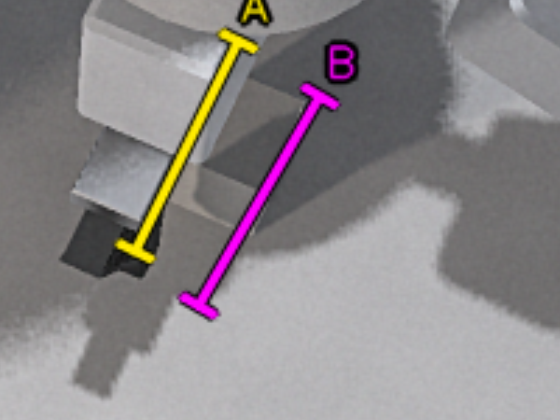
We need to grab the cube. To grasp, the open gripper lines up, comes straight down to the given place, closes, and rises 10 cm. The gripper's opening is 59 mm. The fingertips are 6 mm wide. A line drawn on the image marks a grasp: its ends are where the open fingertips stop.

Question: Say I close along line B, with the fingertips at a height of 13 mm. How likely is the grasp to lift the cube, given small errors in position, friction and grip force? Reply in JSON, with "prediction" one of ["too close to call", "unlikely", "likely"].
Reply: {"prediction": "likely"}
